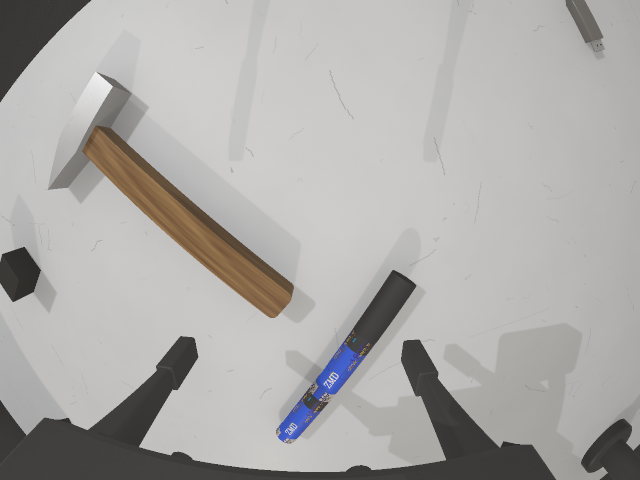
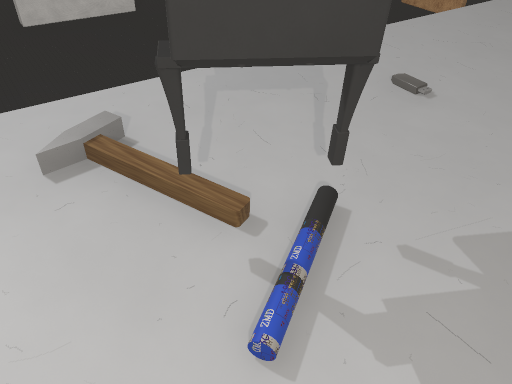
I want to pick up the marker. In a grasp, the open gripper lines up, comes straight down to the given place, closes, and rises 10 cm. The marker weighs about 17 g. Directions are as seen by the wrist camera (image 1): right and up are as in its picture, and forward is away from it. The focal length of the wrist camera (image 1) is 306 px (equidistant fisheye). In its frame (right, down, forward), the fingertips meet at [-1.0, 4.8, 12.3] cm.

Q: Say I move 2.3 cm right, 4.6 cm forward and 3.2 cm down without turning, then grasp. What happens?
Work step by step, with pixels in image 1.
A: Open fingertips: [267, 374] and [415, 371]
Their height above the table: 1.4 cm
Way in: clear.
The fingers overlap it by 0.2 cm from their tips.
They meet a corner or a slope.
That's too steep for friction to hold.
Answer: It slips out of the fingers as they lift.

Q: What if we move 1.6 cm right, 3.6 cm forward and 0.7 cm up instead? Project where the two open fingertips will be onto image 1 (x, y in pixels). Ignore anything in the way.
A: [248, 316] and [412, 315]

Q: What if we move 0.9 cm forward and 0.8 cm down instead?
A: [205, 357] and [395, 360]

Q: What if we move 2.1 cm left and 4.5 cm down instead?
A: [171, 422] and [351, 436]

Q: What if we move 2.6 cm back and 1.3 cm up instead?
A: [167, 338] and [423, 342]
